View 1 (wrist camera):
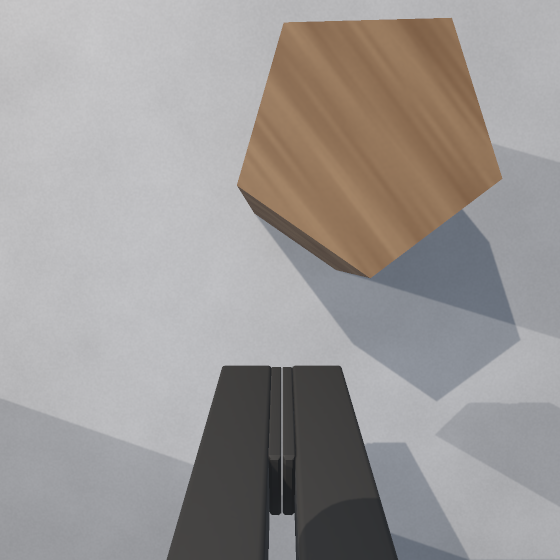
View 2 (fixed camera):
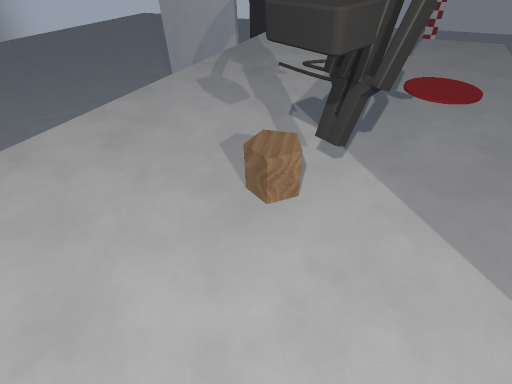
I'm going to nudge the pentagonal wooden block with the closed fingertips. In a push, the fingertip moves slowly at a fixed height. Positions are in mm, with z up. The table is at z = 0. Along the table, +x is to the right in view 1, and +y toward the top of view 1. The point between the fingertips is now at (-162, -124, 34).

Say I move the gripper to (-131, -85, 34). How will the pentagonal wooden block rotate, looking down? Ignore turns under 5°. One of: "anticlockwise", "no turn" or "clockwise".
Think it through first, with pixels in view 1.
The push goes from (281, 392) to (442, 191).
In view 1, it goes mostly up.
The center of mass is at (347, 167). Projected to the push's height, it's at (358, 152).
The push's line passes right of the center of mass.
Pushing up, right of the center of mass, turns it counterclockwise.
Answer: anticlockwise
